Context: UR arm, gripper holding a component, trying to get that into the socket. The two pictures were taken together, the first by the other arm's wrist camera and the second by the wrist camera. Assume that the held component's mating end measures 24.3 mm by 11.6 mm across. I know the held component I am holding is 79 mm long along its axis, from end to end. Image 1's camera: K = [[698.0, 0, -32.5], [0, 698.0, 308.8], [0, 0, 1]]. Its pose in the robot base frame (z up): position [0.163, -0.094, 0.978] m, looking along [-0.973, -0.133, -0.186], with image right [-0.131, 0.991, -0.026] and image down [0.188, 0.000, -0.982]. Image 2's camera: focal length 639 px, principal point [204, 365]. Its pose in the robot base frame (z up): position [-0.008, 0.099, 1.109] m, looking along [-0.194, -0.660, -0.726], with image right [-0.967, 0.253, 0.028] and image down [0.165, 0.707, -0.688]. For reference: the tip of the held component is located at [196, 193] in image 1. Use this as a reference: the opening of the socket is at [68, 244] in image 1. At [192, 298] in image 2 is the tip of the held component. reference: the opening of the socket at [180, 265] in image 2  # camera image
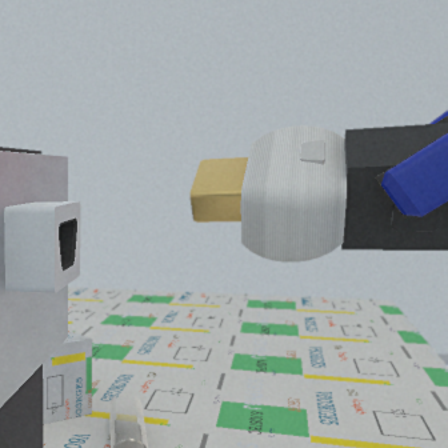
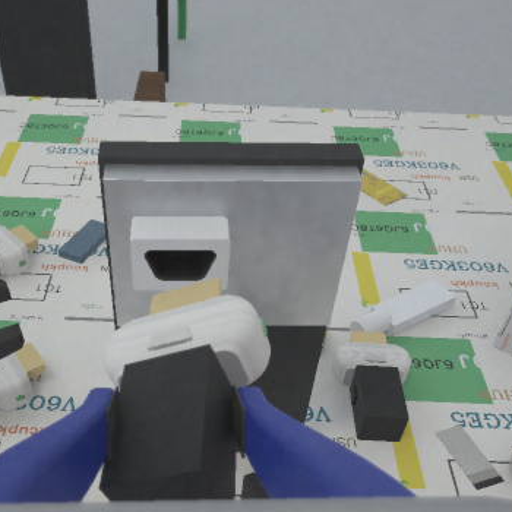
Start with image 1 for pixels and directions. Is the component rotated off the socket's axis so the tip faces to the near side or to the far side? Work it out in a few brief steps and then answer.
If it were straight, the component would be seen about 88° from end-on
It's seen about 82° from end-on
Its tail end leans 88 - 82 = 6° to the near side, so its tip points to the far side
=> far side
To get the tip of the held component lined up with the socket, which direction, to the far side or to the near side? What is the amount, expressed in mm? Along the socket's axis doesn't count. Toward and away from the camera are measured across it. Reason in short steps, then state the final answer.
Image 1: tip at [196, 193], socket at [68, 244]
Image 2: tip at [192, 298], socket at [180, 265]
Let g be the gap along the axis, d the offset away from image 1's camera, and s the offset downward in image 1
s ≈ -14.9 mm
In image 1 it looks 36.3 mm out along the axis: 0.98 g + 0.21 d + 0.01 s = 36.3
In image 2 it looks 3.7 mm across the axis (right is positive): 1.0 d - 0.08 s = 3.7
Solving: g = 36.7 mm, d = 2.5 mm
=> near side, 2.5 mm
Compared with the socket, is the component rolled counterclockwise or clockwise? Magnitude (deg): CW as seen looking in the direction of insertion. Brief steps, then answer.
Across its tip, its midline runs from [195, 175] to [197, 210]
Matched to the socket, that would run from [196, 173] to [196, 212]
So it's rolled about 23° counterclockwise
=> counterclockwise, 23°
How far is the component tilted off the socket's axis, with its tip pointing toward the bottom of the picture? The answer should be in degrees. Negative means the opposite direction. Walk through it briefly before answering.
Tip at [196, 193]
30 mm back along its center line: [311, 189]
If it were straight, that would be at [311, 191]
The difference has a component of 1.5 px toward the top of the picture
At about 3.73 px/mm, that's 1.5 / 3.73 = 0.4 mm
Its tail end leans asin(0.4 / 30) = 1° that way, so its tip points toward the bottom of the picture
=> 1
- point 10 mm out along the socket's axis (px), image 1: [101, 244]
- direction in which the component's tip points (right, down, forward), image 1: [-0.90, -0.04, 0.43]
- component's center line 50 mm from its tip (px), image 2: [178, 414]
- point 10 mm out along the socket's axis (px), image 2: [180, 282]
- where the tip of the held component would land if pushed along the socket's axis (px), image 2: [189, 233]
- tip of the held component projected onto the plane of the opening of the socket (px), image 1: [70, 195]
